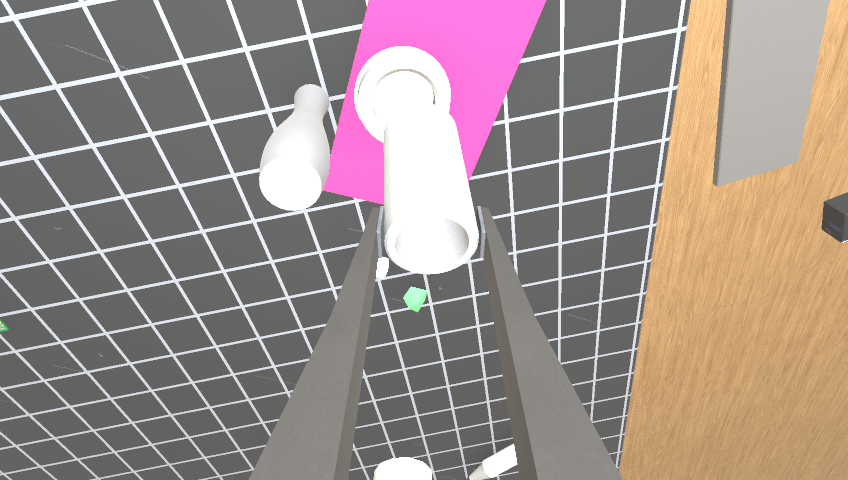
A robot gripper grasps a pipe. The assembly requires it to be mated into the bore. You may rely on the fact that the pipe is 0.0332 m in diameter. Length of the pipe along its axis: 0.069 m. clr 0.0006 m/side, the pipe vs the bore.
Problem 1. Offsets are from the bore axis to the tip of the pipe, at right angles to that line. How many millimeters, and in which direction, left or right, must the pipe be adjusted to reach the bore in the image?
3.9 mm, left
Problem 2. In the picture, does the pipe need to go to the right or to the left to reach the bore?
It needs to go to the left.
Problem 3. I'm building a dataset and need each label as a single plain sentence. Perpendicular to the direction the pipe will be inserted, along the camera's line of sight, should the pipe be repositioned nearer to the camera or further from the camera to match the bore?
It should be repositioned further from the camera.
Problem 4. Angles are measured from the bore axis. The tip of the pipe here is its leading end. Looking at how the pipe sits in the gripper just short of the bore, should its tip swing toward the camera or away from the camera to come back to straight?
Its tip should swing 9.3° away from the camera.
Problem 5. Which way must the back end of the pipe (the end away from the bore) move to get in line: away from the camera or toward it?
Toward it
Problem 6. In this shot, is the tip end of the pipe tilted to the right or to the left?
It's tilted to the right.
